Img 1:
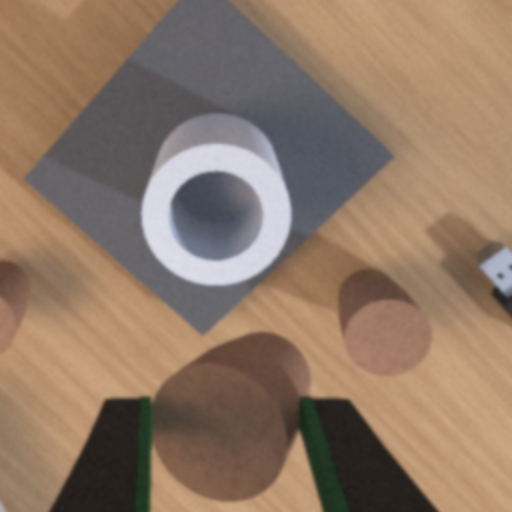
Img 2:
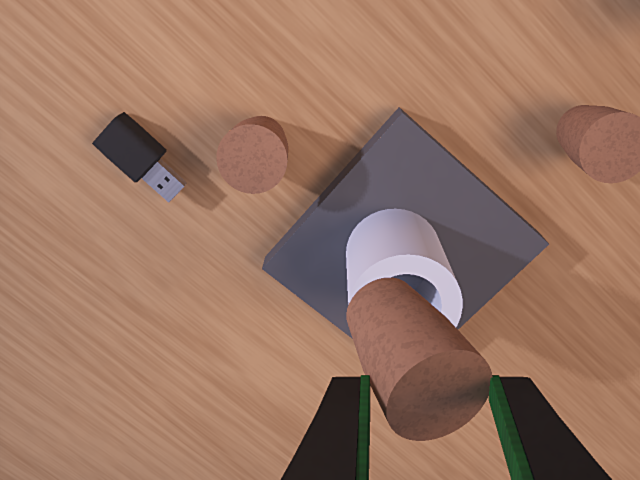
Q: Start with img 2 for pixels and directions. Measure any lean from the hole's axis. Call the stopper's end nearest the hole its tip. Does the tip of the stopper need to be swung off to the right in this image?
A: Yes.

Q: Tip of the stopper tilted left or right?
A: Left

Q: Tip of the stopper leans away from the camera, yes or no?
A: No

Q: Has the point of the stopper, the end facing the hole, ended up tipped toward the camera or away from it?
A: Toward the camera

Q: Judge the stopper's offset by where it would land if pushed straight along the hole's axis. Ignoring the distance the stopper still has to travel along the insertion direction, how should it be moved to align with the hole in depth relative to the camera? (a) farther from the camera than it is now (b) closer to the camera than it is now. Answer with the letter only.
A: a

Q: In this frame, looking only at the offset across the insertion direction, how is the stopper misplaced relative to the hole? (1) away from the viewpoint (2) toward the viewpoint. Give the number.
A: 2

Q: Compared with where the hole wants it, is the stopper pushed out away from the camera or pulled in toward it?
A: Pulled in

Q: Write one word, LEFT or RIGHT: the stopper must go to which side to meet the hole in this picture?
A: RIGHT

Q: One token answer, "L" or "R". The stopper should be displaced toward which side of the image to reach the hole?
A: R
